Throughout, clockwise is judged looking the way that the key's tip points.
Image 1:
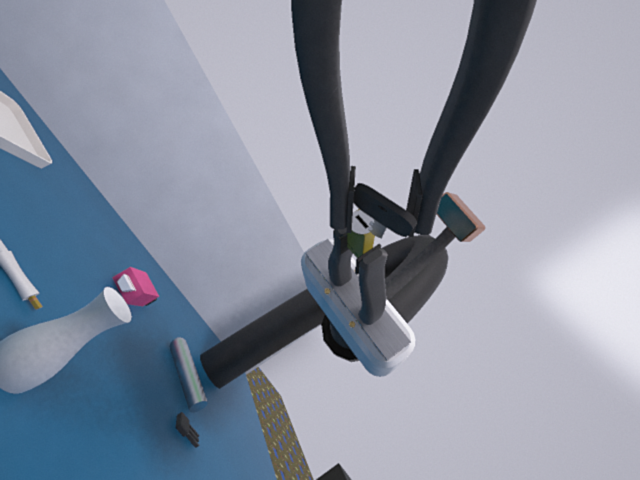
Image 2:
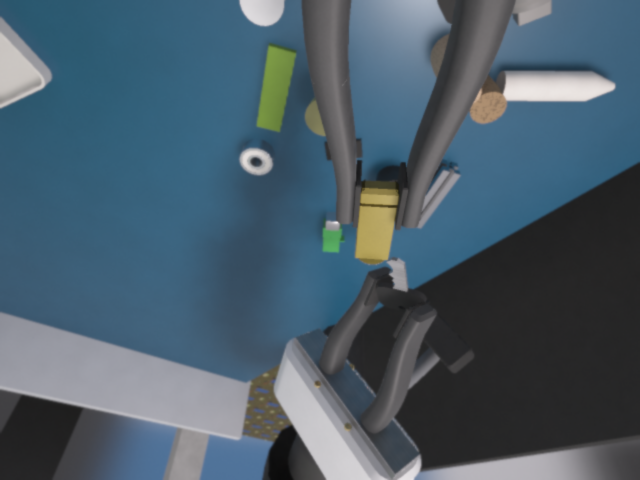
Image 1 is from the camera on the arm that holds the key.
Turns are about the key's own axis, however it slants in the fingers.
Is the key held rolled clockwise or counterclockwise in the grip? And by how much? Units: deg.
clockwise, 31°
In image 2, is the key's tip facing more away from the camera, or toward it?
toward
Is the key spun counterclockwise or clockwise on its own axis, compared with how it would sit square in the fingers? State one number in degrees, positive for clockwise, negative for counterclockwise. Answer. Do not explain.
31
